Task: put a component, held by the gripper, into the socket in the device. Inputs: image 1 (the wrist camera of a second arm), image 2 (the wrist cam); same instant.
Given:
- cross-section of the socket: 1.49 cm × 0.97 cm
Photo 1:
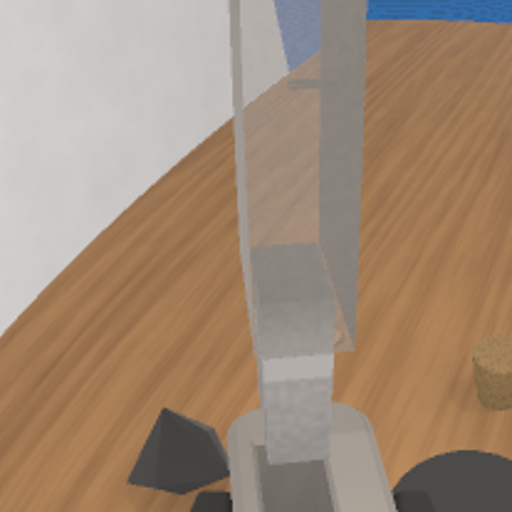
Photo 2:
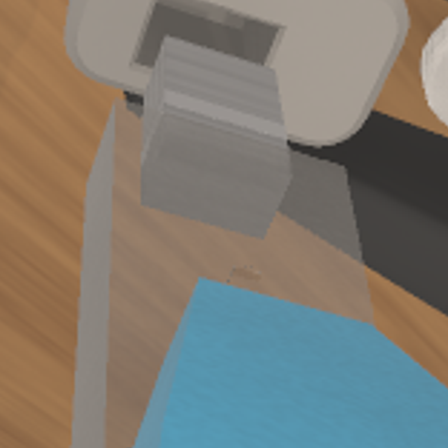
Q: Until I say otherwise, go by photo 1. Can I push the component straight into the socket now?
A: Yes. It's lined up and straight, so push it straight in.

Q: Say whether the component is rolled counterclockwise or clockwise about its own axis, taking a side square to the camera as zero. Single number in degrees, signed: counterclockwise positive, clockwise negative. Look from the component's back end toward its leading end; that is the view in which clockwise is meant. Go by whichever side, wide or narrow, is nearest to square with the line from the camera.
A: 6
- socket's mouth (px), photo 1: (293, 474)
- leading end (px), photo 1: (292, 429)
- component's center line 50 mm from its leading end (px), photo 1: (287, 43)
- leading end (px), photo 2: (208, 81)
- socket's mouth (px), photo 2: (206, 48)
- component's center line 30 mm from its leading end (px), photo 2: (217, 221)
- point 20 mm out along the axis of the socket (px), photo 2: (211, 127)
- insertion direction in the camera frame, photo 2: [0.00, -0.62, 0.78]
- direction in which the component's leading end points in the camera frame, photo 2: [0.00, -0.62, 0.78]
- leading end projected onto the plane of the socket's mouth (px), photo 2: (206, 48)
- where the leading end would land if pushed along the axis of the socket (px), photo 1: (293, 474)
